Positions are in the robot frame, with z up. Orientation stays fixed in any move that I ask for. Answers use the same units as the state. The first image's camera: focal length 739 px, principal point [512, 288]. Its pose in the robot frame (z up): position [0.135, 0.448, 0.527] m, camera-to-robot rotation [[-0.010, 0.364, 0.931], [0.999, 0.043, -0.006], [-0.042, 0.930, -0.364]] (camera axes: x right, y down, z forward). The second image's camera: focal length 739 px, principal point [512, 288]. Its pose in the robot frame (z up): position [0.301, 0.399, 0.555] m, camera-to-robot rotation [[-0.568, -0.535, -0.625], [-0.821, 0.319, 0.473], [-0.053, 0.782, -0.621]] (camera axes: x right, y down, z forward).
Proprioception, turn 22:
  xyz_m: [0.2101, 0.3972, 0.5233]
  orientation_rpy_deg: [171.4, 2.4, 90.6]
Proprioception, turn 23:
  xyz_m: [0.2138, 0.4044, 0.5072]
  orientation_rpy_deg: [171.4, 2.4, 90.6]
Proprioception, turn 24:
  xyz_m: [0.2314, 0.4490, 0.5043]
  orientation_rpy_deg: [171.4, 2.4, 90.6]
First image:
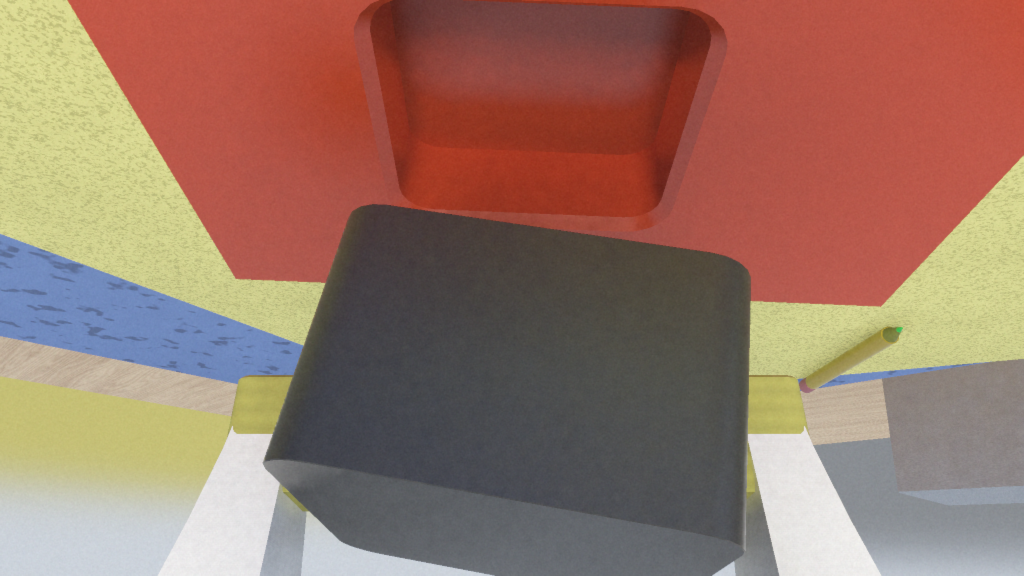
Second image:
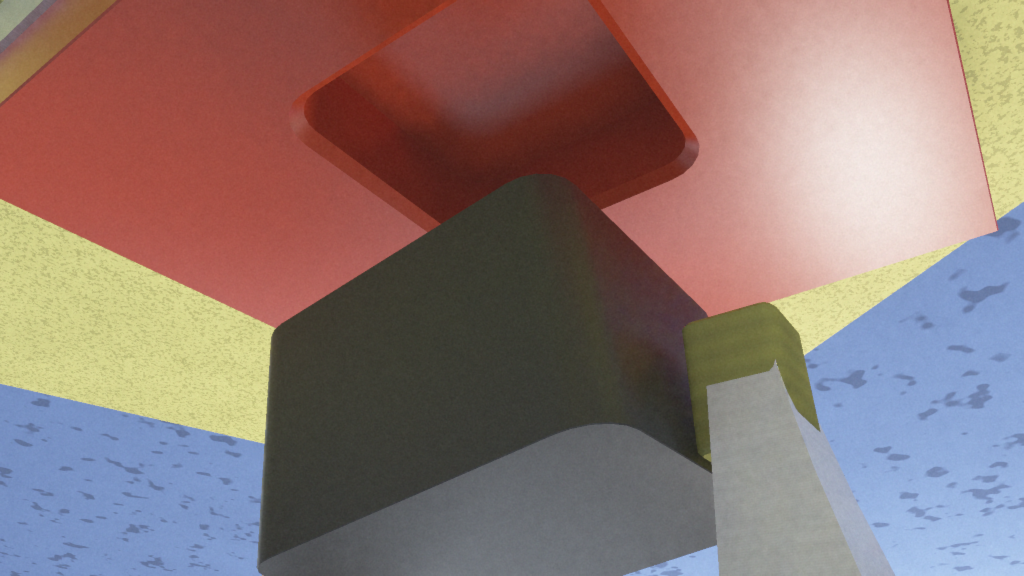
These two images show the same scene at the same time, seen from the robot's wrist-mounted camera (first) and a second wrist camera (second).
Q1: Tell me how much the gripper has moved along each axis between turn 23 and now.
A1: [0.0176, 0.0446, -0.0029]
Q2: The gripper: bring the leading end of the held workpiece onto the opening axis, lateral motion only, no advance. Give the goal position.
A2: [0.2322, 0.4474, 0.5044]
